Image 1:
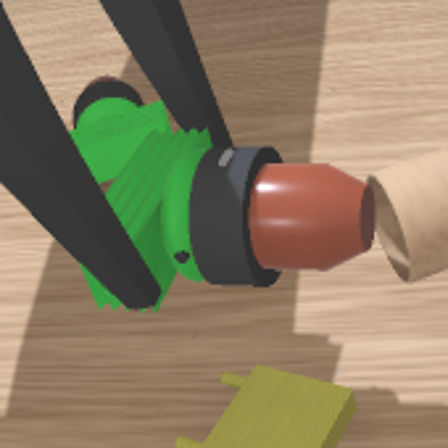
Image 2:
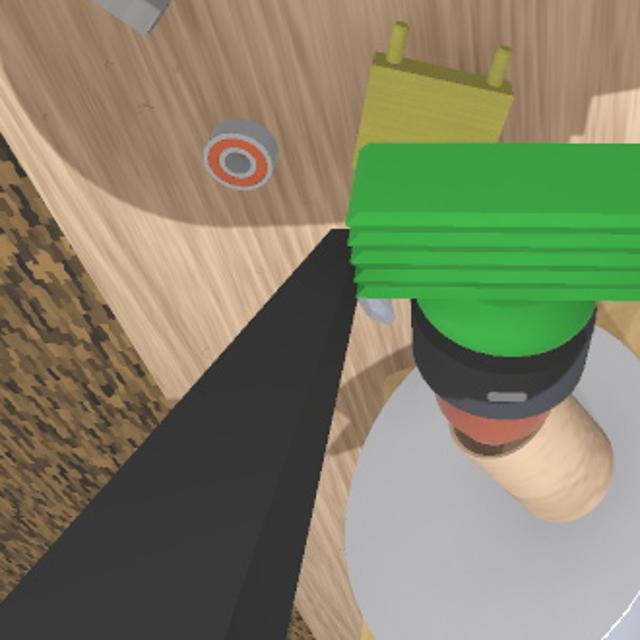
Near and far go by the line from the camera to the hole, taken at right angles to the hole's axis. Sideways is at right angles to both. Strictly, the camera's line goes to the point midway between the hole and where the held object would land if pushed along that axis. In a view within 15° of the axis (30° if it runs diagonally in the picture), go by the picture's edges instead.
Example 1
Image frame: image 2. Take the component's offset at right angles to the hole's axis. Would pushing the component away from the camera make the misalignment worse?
No
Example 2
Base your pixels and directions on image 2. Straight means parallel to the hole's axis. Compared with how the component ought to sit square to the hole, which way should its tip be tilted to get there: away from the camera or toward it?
Toward it
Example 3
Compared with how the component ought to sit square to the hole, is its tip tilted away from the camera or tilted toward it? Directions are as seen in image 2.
Away from the camera
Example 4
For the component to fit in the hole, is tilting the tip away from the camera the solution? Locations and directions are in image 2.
No
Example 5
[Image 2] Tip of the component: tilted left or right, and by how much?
Left by 25°
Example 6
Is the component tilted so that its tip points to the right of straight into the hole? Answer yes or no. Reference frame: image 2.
no
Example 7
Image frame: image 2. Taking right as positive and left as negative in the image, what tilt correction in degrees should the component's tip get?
25°
